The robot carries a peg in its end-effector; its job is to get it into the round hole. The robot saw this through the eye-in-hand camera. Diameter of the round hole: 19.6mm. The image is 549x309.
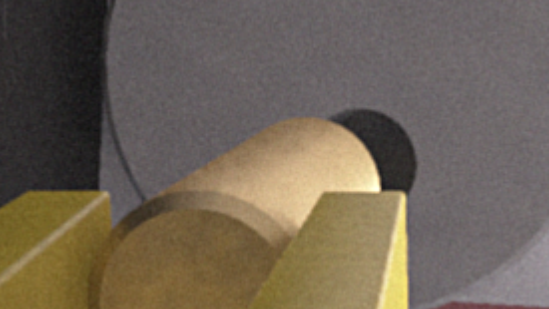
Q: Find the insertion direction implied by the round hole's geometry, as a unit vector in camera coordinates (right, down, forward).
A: [-0.01, -0.07, 1.00]

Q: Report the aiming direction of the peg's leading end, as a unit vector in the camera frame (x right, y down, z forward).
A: [-0.03, -0.14, 0.99]

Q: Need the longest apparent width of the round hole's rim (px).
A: 114 px

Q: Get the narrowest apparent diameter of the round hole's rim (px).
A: 112 px

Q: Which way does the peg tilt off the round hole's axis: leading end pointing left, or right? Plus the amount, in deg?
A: Left, 1°

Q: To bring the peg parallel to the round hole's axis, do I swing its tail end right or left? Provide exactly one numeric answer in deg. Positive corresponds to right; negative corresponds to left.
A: -1

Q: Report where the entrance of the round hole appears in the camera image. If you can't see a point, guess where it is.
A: (360, 164)

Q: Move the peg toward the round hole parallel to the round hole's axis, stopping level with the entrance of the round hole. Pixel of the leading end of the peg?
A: (360, 165)

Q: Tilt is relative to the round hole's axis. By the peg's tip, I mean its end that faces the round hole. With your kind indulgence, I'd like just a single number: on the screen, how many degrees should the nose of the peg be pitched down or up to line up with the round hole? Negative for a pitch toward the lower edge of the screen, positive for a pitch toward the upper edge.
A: -4°

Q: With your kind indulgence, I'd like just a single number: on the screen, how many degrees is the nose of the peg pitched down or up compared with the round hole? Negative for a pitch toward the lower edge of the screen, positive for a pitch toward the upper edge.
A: +4°

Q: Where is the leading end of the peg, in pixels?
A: (307, 187)

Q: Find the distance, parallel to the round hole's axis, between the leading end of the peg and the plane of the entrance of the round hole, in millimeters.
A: Unclear when looking along the axis: probably 51 to 79 mm. A look from the side would settle it.

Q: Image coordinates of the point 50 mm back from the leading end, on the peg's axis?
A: (247, 250)
